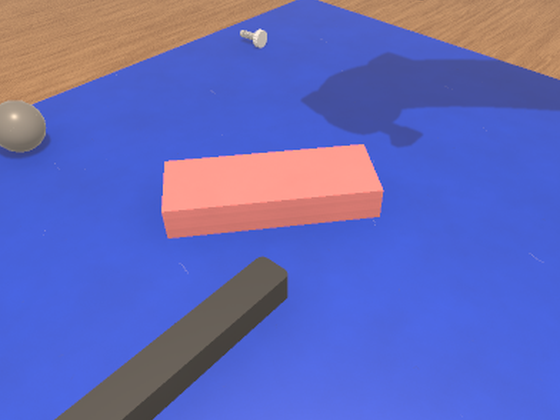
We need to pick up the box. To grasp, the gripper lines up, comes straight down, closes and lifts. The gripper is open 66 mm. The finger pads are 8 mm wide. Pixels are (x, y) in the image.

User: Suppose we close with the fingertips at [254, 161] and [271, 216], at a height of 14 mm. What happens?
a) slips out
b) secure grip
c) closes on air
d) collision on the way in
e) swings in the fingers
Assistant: b
